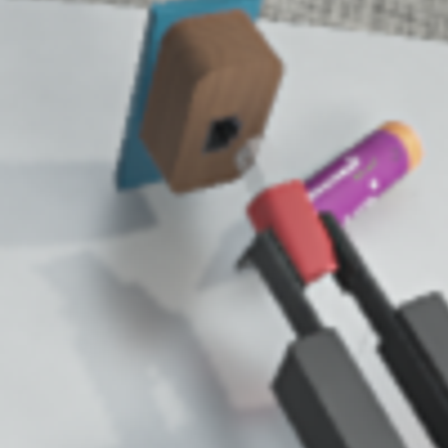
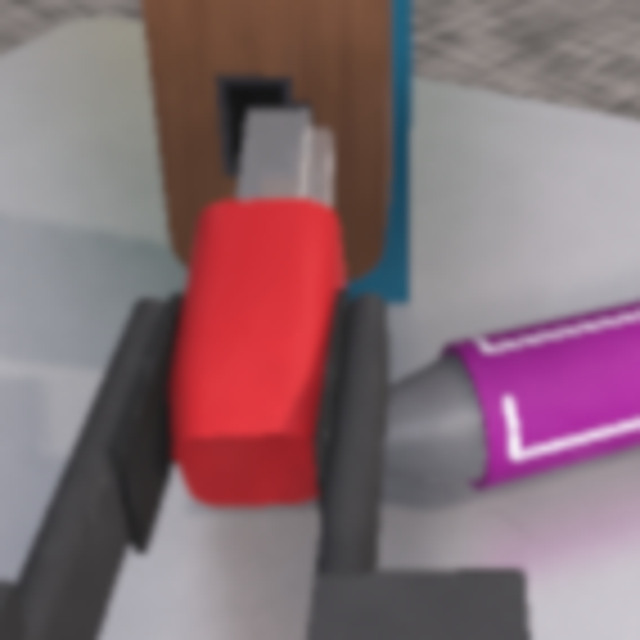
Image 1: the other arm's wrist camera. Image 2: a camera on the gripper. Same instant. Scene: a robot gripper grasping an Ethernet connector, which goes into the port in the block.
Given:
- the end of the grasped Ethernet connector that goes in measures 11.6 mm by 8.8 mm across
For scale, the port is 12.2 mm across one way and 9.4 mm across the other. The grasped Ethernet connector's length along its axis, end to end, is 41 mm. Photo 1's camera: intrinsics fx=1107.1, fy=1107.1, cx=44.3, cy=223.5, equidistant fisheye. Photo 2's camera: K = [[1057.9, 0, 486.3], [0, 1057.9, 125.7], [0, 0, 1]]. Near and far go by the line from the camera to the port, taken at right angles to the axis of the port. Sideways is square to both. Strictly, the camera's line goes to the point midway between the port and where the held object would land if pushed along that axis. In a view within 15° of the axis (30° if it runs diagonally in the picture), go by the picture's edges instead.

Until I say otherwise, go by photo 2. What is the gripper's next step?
Swing the Ethernet connector's rear end 7 degrees left and 16 degrees towards the camera, pivoting on its tip. Roll it 2 degrees clockwise, as seen from its rear end. Move the Ethernet connector 4 mm left and 4 mm away from the camera. Then guide it straight in.
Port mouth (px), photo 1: (220, 134)
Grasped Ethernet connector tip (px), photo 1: (249, 146)
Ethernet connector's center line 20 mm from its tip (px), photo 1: (279, 210)
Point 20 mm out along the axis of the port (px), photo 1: (252, 185)
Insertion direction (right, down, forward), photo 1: [-0.36, -0.74, 0.57]
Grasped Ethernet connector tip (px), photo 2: (284, 143)
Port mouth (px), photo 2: (257, 127)
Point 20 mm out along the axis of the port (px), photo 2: (227, 213)
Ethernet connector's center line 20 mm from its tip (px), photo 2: (269, 282)
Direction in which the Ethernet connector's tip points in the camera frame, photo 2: [-0.06, -0.71, 0.70]
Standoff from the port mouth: 8 mm
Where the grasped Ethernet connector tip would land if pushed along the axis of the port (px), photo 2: (293, 111)
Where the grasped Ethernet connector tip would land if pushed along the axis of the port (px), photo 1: (235, 125)
